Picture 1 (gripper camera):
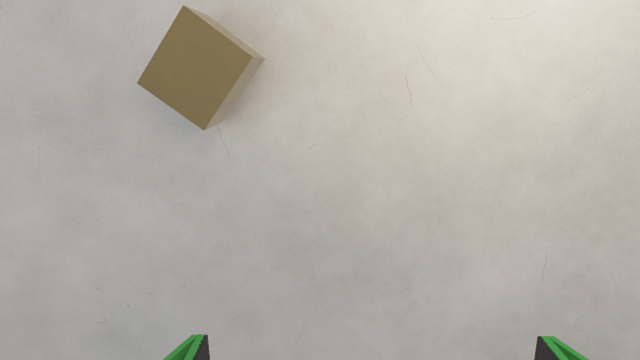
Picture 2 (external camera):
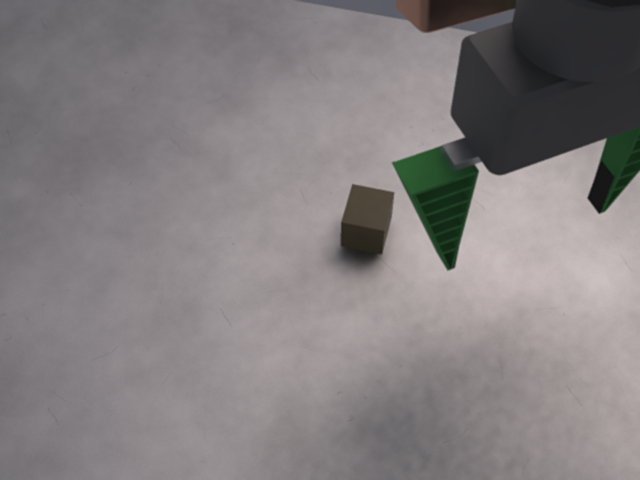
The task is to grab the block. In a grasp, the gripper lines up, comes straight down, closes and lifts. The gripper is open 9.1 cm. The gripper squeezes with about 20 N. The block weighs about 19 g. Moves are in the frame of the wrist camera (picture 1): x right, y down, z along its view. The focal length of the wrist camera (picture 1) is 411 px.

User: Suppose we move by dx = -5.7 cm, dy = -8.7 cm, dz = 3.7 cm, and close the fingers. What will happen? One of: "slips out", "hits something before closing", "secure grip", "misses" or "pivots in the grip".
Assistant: secure grip

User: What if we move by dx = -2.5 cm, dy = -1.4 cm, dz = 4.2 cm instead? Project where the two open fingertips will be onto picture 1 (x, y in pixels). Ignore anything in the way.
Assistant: (173, 270) and (409, 269)

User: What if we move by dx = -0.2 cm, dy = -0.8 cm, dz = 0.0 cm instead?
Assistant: (204, 324) and (528, 325)
